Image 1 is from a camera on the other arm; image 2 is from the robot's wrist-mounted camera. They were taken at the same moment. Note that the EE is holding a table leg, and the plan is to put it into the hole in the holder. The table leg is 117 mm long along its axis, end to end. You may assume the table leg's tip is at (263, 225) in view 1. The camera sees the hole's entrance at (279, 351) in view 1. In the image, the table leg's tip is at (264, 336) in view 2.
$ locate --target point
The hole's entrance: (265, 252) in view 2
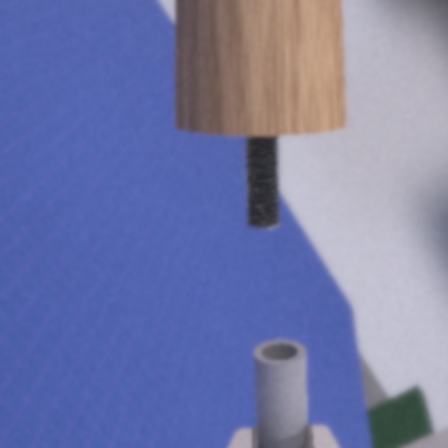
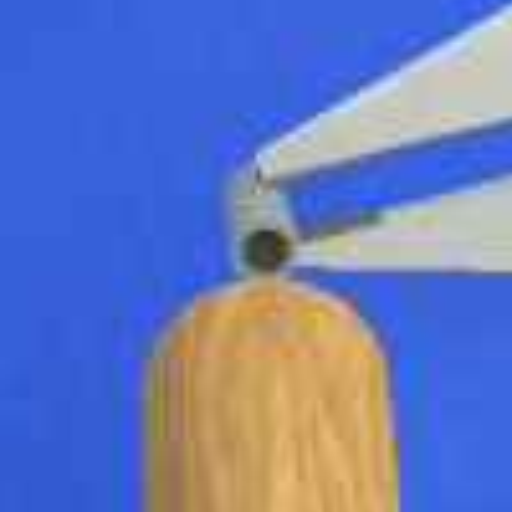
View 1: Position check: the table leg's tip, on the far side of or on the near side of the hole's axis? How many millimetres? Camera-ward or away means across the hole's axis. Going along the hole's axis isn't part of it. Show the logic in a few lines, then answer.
View 1: leading end at (263, 225), hole at (279, 351)
View 2: leading end at (264, 336), hole at (265, 252)
Let g be the gap along the axis, d the offset away from view 1's camera, and s the offset to the right in view 1
s ≈ -2.1 mm
In view 1 it looks 21.2 mm out along the axis: 0.89 g + 0.46 d = 21.2
In view 2 it looks -2.4 mm across the axis (right is positive): -1.0 d = -2.4
Solving: g = 22.6 mm, d = 2.4 mm
=> far side, 2.4 mm

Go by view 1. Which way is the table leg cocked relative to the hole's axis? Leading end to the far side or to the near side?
near side

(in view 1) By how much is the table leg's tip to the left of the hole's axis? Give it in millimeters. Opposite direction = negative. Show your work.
Leading end at (263, 225), hole at (279, 351)
Gap along the axis ≈ 22.6 mm
Pushed straight in, it lands at (267, 345)
Its miss has a component of 11.7 px left
Scale that way ≈ 5.63 px/mm
Offset = 11.7 / 5.63 = 2.1 mm
=> 2.1
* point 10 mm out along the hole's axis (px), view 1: (278, 299)
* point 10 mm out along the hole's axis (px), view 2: (271, 279)
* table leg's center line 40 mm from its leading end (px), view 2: (271, 488)
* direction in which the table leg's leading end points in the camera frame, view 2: [-0.06, -0.38, 0.92]
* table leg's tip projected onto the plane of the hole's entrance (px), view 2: (251, 270)
